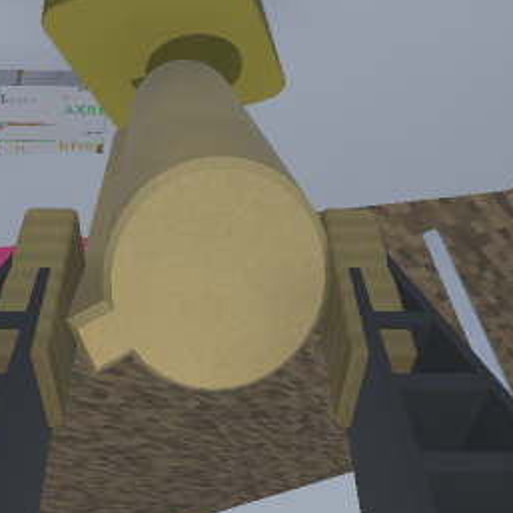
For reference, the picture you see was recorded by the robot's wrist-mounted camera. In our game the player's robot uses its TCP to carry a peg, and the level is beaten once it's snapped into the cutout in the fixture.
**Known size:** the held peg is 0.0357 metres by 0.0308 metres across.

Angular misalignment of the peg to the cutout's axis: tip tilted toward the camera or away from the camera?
Away

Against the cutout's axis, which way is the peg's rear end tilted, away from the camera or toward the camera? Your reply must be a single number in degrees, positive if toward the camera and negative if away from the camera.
38.6

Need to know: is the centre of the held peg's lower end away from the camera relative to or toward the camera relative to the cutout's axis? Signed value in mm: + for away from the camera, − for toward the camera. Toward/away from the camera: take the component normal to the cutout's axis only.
1.1

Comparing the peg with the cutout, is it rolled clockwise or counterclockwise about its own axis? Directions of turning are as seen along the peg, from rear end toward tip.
Counterclockwise

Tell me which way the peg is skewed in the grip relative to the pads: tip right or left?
Left
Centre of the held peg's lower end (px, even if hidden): [183, 111]
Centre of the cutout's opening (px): [194, 69]
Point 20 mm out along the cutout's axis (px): [201, 121]
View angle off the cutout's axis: 48.1 degrees
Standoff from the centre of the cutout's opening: 14.7 mm
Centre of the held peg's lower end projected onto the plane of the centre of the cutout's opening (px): [179, 73]
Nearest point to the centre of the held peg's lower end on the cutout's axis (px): [199, 106]
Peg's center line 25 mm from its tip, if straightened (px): [192, 188]
